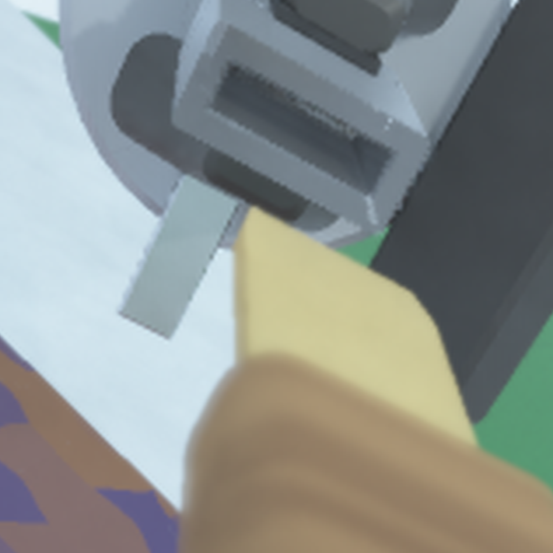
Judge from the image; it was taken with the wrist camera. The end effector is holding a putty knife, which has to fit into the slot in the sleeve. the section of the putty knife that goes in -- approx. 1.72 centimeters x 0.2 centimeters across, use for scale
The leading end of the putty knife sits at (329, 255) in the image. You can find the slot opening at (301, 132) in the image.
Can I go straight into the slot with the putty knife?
Yes. It's lined up and straight, so push it straight in.
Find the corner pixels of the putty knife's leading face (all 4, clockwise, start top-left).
(251, 206), (410, 292), (404, 302), (246, 217)
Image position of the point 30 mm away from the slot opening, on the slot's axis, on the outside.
(316, 205)
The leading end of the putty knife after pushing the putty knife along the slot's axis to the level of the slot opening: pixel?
(303, 129)
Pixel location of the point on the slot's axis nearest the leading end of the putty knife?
(328, 258)
